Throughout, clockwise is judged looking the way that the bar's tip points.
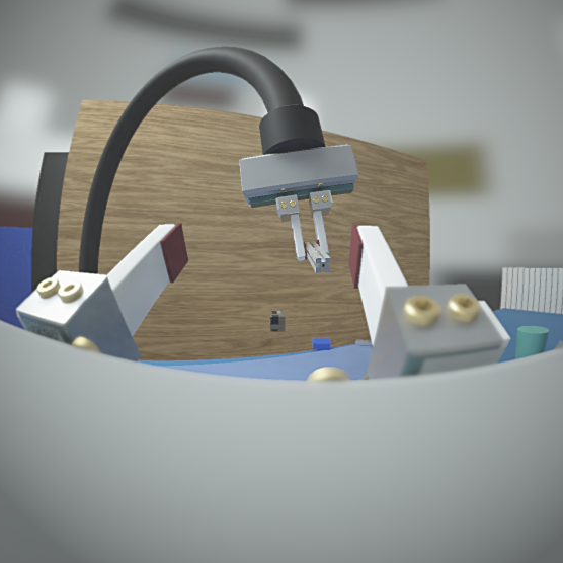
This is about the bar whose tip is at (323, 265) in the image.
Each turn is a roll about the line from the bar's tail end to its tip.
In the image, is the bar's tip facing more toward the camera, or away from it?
toward

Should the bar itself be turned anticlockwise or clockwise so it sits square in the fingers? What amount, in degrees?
8 degrees clockwise

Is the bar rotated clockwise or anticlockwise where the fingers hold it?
anticlockwise
